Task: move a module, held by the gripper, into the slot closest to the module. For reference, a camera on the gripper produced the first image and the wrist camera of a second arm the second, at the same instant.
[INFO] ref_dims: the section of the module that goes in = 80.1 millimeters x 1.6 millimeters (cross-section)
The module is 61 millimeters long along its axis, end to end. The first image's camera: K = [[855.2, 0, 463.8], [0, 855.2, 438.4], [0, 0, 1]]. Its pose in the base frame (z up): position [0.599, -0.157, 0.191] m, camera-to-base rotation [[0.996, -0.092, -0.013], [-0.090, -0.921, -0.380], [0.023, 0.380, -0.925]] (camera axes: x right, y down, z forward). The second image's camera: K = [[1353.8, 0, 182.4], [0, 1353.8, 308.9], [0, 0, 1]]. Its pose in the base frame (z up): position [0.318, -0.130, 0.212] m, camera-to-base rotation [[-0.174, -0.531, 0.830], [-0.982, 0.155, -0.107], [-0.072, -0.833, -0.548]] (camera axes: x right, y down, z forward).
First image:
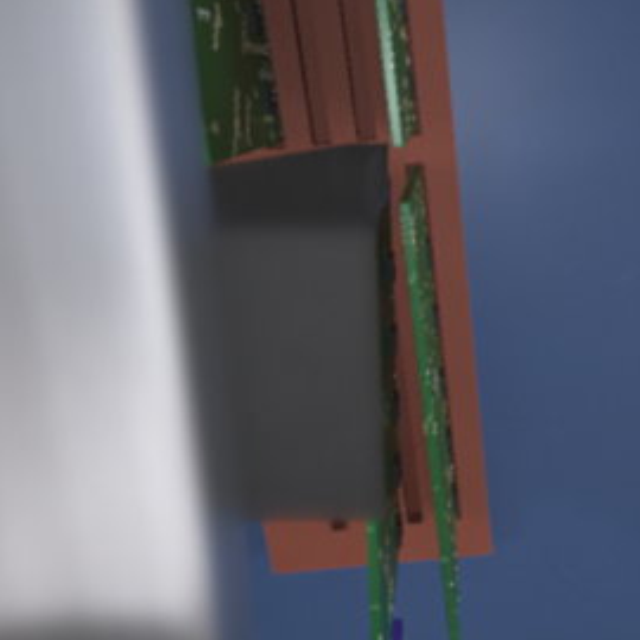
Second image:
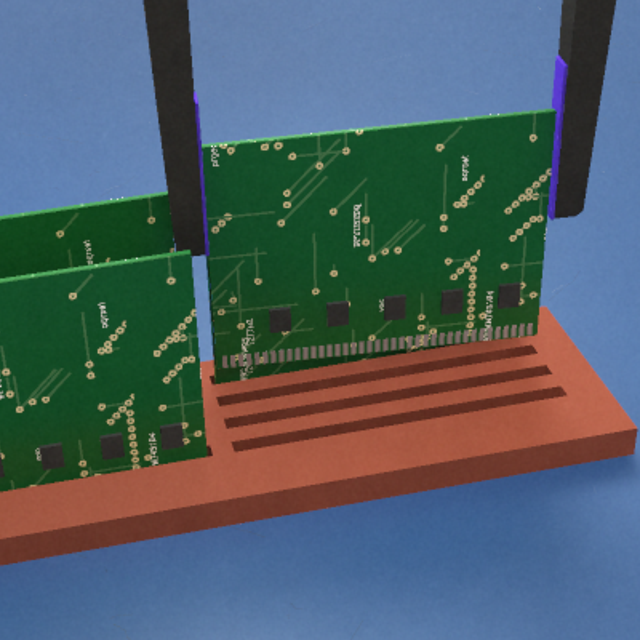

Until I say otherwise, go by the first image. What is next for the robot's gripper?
Twist the module 5° anticlockwise, as seen from its tail end. Then push it straight in.
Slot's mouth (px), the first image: (394, 360)
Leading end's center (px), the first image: (392, 368)
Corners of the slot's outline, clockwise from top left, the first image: (360, 168), (379, 166), (423, 522), (407, 524)
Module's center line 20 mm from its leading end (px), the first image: (386, 399)
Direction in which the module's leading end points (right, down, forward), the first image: [-0.02, -0.38, 0.92]
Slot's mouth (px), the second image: (378, 375)
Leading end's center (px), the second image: (376, 351)
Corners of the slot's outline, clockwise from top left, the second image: (216, 396), (532, 344), (538, 353), (219, 406)
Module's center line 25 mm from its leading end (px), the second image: (377, 265)
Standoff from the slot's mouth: 7.5 mm
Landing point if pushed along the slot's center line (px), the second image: (376, 375)
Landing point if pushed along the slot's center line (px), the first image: (394, 358)
